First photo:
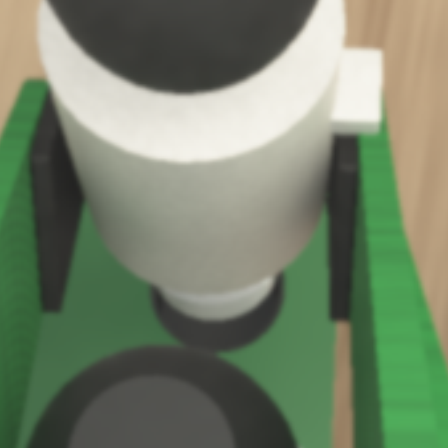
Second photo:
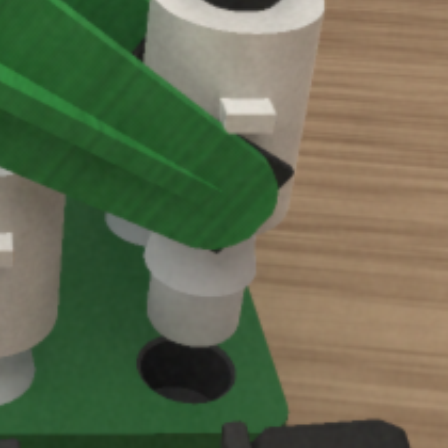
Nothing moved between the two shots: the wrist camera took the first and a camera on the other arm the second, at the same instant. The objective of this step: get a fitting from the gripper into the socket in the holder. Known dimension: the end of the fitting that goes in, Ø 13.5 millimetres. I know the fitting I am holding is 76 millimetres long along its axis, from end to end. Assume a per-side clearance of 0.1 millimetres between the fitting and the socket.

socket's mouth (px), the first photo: [217, 286]
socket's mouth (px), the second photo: [186, 367]
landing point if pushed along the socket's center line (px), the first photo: [217, 287]
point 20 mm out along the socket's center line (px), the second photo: [200, 263]
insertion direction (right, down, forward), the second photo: [-0.02, 0.87, 0.49]
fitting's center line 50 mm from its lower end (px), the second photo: [234, 15]

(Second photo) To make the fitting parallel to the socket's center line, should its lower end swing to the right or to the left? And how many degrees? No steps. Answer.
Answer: 0°
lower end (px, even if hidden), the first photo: [214, 258]
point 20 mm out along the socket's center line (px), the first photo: [211, 225]
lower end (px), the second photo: [192, 317]

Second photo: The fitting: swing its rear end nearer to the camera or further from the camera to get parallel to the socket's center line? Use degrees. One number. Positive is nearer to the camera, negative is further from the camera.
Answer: 0
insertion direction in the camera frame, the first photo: [0.02, 0.42, 0.91]
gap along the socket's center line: 10.0 mm
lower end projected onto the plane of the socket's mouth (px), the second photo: [185, 367]

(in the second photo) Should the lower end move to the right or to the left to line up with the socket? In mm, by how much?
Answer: right, 0.1 mm

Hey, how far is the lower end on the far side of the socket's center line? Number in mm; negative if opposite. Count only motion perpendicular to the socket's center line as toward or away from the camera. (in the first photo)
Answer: -0.1

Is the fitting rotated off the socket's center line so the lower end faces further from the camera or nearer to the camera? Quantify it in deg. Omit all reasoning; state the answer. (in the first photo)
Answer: 0°
